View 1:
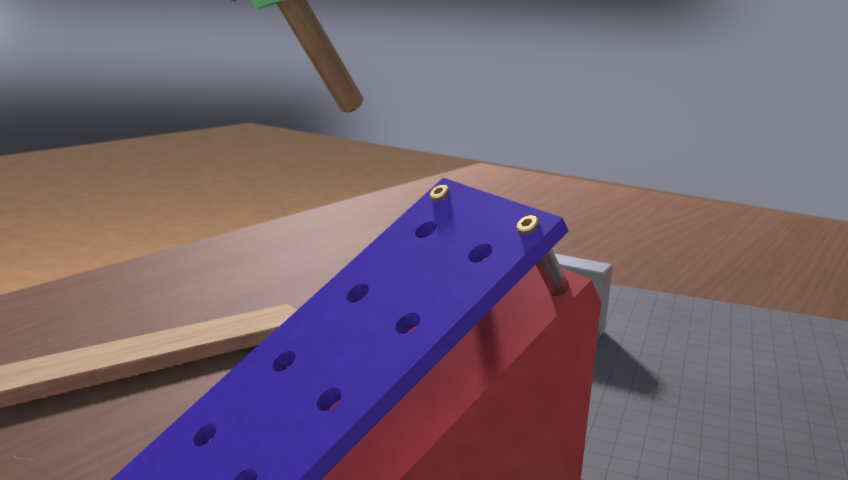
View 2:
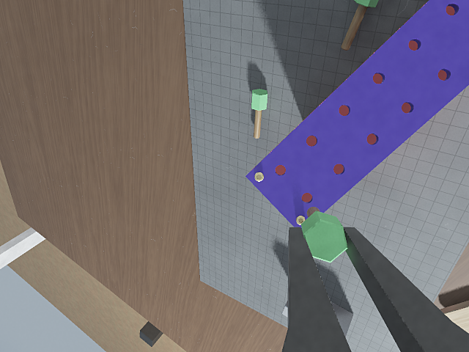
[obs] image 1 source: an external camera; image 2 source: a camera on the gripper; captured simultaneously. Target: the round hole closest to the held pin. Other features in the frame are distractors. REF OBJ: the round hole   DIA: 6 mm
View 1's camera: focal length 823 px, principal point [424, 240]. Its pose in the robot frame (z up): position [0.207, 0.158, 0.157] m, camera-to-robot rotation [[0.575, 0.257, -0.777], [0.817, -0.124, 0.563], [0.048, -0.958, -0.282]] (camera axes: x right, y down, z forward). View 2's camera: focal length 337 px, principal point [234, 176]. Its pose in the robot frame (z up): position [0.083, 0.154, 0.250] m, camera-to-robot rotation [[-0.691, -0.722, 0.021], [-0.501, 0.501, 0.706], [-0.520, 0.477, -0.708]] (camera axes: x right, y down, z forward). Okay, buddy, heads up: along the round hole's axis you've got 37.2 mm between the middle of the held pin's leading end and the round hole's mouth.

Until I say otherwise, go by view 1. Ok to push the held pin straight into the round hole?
Yes. It's lined up and straight, so slide it straight in.
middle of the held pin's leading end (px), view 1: [353, 106]
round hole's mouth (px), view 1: [425, 229]
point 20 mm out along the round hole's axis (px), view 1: [388, 166]
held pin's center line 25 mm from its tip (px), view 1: [294, 7]
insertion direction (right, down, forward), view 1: [0.43, 0.71, 0.55]
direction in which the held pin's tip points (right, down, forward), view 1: [0.43, 0.72, 0.55]
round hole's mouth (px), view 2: [307, 198]
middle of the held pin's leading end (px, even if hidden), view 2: [313, 212]
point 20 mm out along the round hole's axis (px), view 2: [310, 205]
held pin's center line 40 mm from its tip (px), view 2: [324, 238]
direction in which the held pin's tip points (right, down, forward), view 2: [0.14, -0.11, 0.98]
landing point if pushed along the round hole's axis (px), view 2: [307, 198]
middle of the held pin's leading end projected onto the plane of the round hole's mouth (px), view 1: [425, 229]
